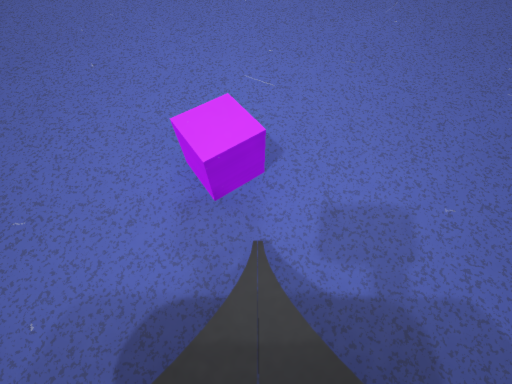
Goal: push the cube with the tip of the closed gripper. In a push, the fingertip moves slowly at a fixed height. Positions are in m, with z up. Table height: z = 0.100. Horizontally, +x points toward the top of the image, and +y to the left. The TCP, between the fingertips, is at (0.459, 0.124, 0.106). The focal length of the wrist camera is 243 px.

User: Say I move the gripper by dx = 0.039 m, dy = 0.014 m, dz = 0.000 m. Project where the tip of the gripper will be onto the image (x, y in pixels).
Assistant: (232, 175)

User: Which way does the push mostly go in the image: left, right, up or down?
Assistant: up

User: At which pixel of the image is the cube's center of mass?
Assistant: (221, 147)

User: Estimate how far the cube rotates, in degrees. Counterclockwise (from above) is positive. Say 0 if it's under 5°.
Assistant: 0

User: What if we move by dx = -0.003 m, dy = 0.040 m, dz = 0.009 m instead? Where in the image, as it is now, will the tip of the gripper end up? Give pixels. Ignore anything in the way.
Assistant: (164, 242)

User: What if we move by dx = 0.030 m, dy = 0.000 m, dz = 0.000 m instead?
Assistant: (257, 190)

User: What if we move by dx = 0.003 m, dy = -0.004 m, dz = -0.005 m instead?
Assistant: (266, 241)
